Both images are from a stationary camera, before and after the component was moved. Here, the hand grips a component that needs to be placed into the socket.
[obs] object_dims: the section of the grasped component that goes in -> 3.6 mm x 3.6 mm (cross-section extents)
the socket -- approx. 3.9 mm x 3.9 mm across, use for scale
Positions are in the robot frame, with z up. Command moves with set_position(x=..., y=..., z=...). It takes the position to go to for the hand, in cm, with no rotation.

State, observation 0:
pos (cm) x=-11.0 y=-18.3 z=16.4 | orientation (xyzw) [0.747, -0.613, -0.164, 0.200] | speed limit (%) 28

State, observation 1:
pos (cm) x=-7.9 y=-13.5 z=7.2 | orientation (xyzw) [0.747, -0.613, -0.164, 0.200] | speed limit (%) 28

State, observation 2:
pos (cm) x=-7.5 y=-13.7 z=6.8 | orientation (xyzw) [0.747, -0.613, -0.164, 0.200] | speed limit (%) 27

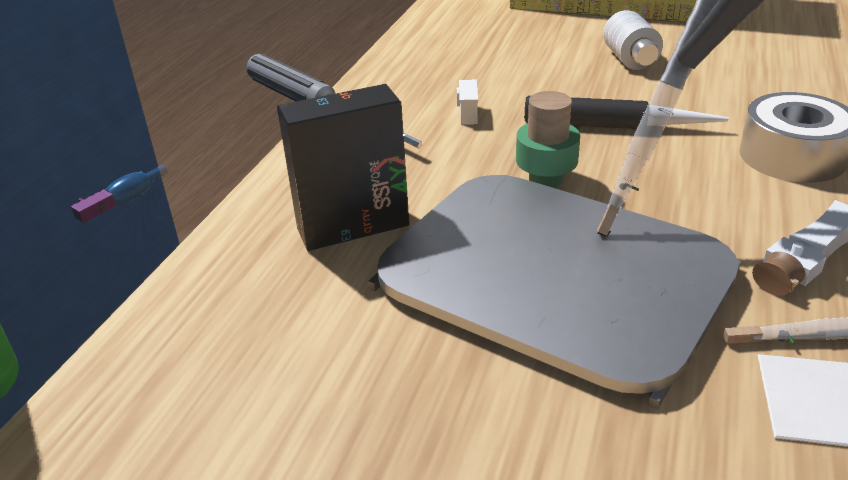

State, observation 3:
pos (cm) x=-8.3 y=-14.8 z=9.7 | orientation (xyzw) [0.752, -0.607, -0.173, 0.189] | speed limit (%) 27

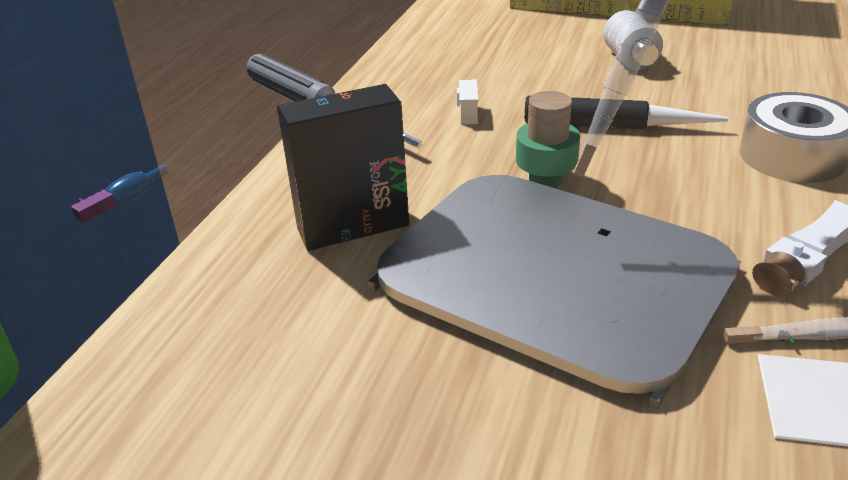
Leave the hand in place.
set_position(x=-8.3, y=-14.8, z=9.7)
